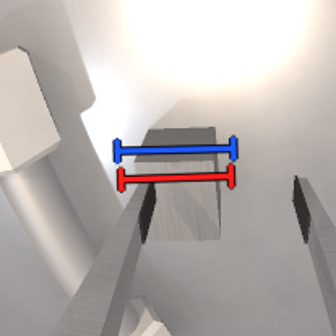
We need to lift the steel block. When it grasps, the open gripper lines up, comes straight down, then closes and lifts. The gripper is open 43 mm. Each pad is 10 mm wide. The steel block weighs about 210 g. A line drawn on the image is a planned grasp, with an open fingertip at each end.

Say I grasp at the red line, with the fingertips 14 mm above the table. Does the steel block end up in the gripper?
Yes
